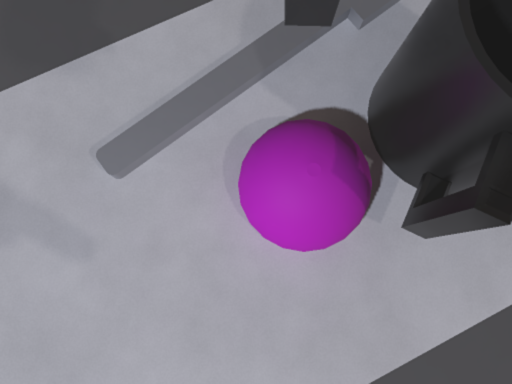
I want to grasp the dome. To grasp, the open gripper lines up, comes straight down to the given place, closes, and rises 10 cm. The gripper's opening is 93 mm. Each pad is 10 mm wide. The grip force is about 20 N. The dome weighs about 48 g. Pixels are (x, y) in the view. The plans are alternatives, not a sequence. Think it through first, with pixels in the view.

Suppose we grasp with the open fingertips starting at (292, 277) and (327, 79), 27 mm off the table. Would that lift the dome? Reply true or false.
Way in: clear.
The fingers overlap it by 7 mm from their tips.
They meet a corner or a slope.
That's too steep for friction to hold.
Answer: false

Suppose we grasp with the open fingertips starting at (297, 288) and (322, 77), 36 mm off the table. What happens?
Way in: clear.
Between the pads: nothing. They close 3 mm short of it.
Answer: The fingers miss it, and close on air.
